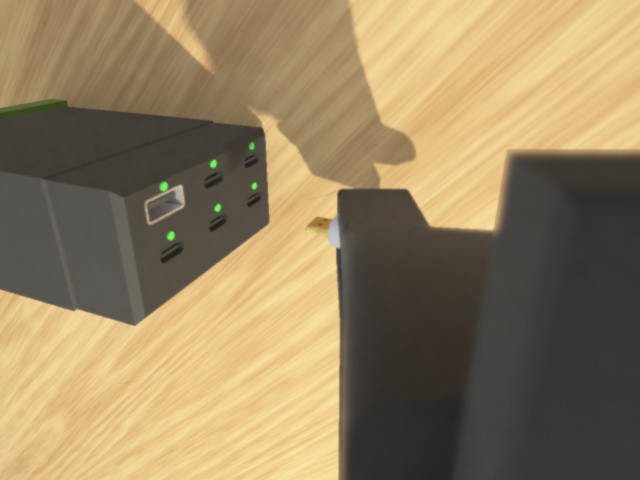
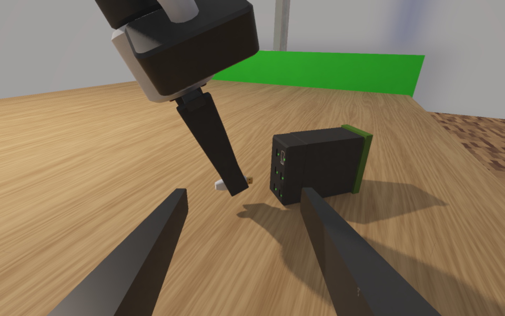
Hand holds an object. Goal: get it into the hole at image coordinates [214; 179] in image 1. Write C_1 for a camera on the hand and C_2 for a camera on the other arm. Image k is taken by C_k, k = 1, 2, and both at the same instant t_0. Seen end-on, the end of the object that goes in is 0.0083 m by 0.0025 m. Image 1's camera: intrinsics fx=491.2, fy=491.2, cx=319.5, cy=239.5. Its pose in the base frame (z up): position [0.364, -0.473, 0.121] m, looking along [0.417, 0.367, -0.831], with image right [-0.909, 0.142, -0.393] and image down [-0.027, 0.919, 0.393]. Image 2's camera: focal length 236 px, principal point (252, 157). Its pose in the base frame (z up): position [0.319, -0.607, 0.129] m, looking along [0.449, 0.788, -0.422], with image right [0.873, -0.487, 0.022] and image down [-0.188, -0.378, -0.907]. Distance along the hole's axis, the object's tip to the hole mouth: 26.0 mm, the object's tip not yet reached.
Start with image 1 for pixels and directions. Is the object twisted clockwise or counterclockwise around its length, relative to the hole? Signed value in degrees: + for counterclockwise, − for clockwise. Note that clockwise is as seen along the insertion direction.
0
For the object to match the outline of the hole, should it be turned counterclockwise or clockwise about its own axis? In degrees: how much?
0 deg
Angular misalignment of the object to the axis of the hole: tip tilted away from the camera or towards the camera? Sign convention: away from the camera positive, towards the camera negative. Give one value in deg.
0
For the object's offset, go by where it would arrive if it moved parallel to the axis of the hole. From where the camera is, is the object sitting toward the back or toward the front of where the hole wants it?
back
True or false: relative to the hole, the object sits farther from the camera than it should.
True
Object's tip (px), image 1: (311, 224)
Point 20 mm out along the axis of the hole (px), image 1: (280, 189)
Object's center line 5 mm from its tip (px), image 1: (328, 227)
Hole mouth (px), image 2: (281, 176)
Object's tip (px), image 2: (252, 179)
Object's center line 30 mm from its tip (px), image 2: (223, 184)
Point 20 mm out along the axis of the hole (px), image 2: (262, 179)
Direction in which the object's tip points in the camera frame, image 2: [0.94, -0.13, 0.32]
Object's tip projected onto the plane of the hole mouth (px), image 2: (275, 176)
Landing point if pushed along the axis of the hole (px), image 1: (229, 210)
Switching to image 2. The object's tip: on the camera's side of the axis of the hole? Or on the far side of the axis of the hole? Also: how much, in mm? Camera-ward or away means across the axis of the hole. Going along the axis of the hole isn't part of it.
Far side, 12 mm
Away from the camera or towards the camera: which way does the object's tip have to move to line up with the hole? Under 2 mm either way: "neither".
Towards
